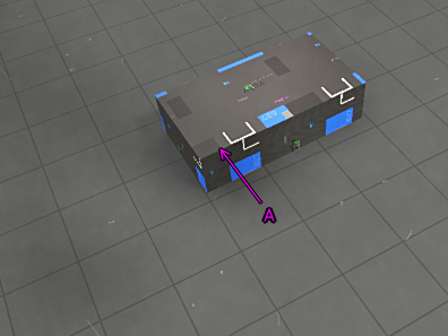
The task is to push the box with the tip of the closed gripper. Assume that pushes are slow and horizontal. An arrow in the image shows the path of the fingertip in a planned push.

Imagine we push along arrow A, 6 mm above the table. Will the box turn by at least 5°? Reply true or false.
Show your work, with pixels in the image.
The push goes from (260, 202) to (220, 149).
In the image, it goes mostly up.
The center of mass is at (262, 107). Projected to the push's height, it's at (262, 117).
The push's line passes left of the center of mass.
Pushing up, left of the center of mass, turns it clockwise.
Answer: true
